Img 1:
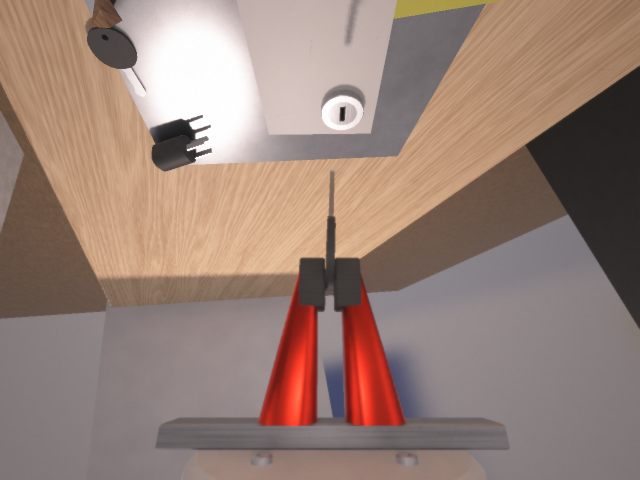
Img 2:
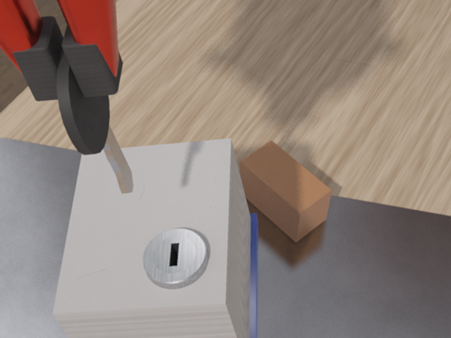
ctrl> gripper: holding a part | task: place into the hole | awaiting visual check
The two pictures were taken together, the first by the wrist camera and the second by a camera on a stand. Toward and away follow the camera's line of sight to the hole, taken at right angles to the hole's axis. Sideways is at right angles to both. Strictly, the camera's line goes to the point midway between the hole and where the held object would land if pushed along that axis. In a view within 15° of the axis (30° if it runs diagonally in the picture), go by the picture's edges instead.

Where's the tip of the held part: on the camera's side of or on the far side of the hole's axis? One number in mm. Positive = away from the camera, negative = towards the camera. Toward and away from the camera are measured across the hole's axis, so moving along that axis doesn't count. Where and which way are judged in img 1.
-0.8
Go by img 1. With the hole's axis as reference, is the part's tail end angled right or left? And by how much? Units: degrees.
left, 2.4°
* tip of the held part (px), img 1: (332,171)
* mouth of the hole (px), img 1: (342,114)
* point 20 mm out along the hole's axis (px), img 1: (343,146)
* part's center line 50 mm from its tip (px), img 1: (328,285)
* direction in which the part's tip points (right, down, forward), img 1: [0.04, -0.91, 0.40]
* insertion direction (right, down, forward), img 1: [0.00, -0.92, 0.40]
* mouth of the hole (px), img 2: (174,254)
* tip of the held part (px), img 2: (129,189)
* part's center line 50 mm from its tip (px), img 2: (68,63)
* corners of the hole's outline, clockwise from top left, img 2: (171,243), (179,242), (177,266), (169,266)
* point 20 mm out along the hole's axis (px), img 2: (159,217)
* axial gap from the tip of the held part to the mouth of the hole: 34.2 mm
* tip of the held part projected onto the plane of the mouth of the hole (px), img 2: (157,254)
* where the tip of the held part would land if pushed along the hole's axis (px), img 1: (330,113)
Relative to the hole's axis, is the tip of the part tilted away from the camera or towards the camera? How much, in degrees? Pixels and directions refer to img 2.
towards, 0.9°
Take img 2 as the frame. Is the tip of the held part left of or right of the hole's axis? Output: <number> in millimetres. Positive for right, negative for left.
-4.9
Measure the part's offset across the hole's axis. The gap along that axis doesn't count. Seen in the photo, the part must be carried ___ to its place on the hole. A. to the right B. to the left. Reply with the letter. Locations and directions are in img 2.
A
